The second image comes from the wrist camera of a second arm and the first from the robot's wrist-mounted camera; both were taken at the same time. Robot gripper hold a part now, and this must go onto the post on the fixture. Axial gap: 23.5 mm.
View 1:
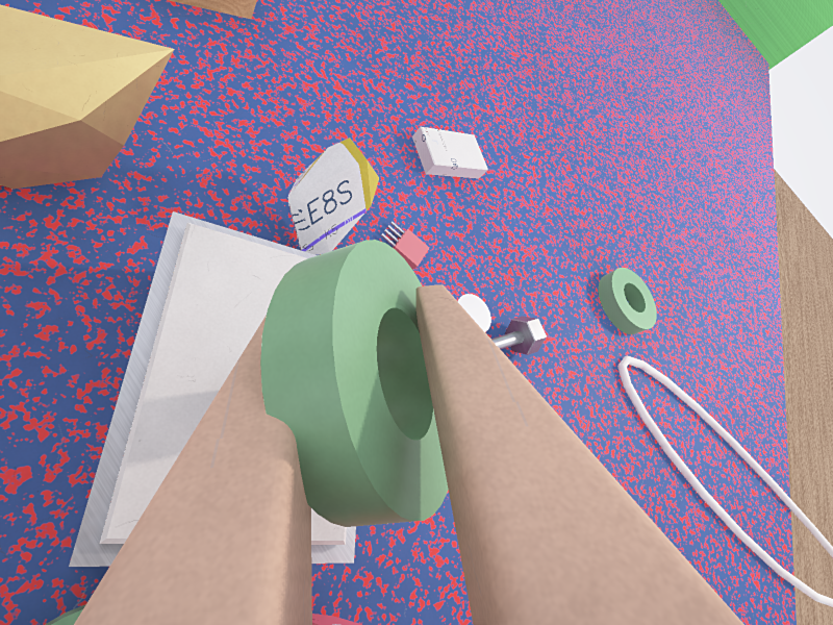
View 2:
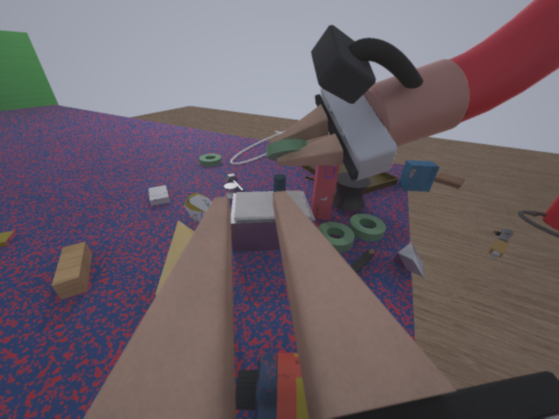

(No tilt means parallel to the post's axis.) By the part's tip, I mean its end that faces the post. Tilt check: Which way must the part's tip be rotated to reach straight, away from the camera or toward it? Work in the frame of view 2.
The tip must be rotated 34° away from the camera.
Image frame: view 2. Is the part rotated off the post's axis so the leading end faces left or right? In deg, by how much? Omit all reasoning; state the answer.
8° right
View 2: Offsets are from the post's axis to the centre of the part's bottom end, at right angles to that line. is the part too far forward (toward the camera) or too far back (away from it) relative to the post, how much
too far back, 1.8 mm
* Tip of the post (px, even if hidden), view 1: [303, 377]
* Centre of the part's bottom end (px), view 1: [348, 384]
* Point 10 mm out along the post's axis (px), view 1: [320, 363]
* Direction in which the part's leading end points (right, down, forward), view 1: [-0.91, 0.23, 0.34]
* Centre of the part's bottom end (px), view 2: [287, 156]
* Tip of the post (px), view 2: [280, 176]
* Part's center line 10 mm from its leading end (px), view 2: [286, 146]
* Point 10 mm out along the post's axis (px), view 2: [280, 168]
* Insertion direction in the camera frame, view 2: [-0.03, 0.85, 0.52]
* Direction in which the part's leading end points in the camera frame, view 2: [0.09, 0.99, -0.04]
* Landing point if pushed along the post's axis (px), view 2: [286, 176]
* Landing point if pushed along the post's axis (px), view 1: [302, 413]
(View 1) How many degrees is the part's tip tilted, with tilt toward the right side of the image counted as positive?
-34°
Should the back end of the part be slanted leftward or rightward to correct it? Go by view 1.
It should be slanted leftward.
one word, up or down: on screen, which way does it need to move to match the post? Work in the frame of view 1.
up
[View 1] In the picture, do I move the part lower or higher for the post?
Move it higher in the picture.
